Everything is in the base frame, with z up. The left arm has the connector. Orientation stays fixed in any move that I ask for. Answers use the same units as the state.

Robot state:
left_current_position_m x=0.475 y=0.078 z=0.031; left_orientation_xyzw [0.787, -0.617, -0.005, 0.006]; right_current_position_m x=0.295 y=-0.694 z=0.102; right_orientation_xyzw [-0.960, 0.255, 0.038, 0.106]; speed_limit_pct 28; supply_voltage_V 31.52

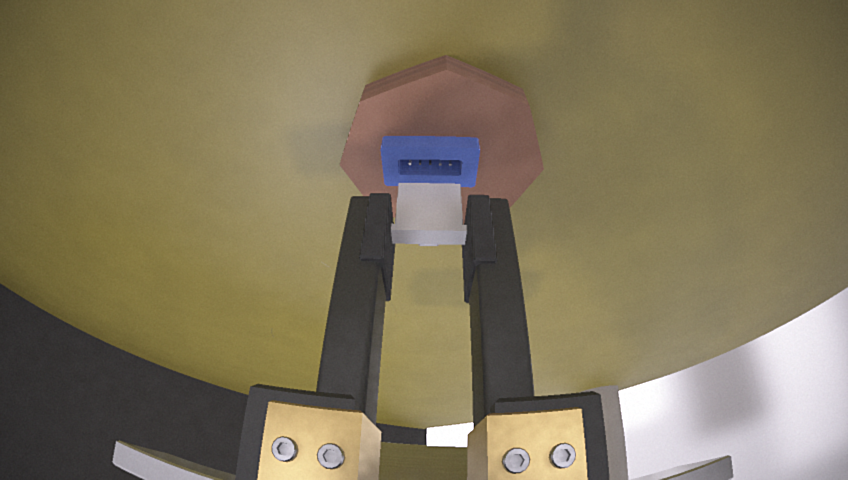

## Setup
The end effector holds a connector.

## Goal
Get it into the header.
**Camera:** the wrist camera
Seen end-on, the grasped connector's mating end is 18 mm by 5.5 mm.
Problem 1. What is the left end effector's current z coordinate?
0.031
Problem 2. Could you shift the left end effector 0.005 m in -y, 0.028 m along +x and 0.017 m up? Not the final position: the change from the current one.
x=0.028 y=-0.005 z=0.017
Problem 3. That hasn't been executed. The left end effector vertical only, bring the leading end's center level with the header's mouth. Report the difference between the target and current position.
x=0.000 y=0.000 z=-0.004
